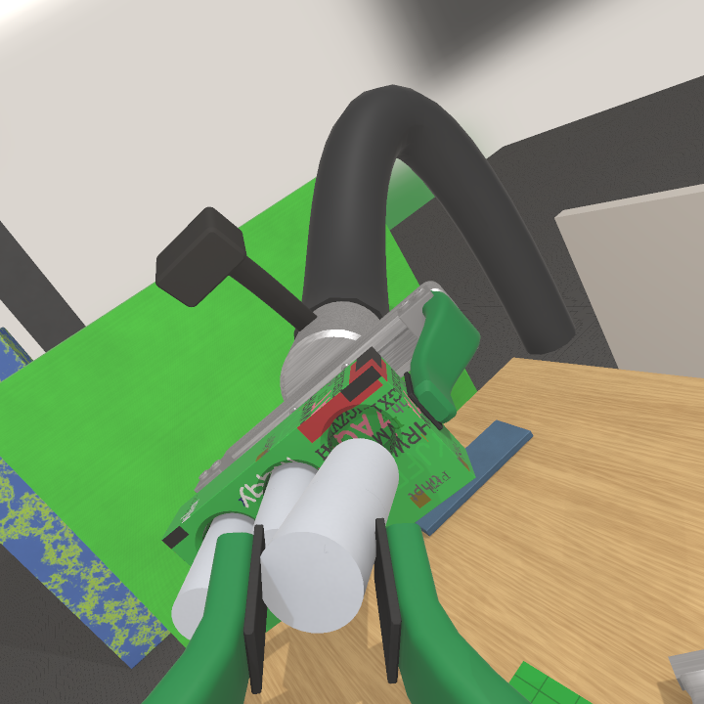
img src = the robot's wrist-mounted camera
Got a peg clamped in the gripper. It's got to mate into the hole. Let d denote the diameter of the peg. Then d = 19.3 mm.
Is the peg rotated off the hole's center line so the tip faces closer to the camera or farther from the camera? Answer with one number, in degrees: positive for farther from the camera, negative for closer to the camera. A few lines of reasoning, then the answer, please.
Tip at (361, 474)
30 mm back along its center line: (333, 532)
If it were straight, that would be at (359, 547)
The difference has a component of 11.8 px closer to the camera
At about 4.24 px/mm, that's 11.8 / 4.24 = 2.8 mm
Its back end leans asin(2.8 / 30) = 5° that way, so its tip points farther from the camera
So: 5

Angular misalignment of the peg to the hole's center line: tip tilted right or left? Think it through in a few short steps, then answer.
Tip at (361, 474)
30 mm back along its center line: (333, 532)
If it were straight, that would be at (359, 547)
The difference has a component of 26.3 px left
At about 4.92 px/mm, that's 26.3 / 4.92 = 5.3 mm
Its back end leans asin(5.3 / 30) = 10° that way, so its tip points right
So: Right

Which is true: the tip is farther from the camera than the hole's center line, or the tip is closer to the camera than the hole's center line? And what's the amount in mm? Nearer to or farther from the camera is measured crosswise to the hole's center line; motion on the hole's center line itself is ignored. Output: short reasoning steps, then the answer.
Tip at (361, 474), hole at (361, 442)
Gap along the axis ≈ 31.5 mm
Pushed straight in, it lands at (362, 423)
Its miss has a component of 18.9 px closer to the camera
Scale that way ≈ 2.95 px/mm
Offset = 18.9 / 2.95 = 6.4 mm
So: 6.4 mm closer
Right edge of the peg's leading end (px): (398, 478)
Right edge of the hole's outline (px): (396, 444)
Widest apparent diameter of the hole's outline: 70 px
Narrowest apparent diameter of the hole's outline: 63 px
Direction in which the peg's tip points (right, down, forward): [0.20, -0.19, 0.96]
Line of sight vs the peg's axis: 26 degrees
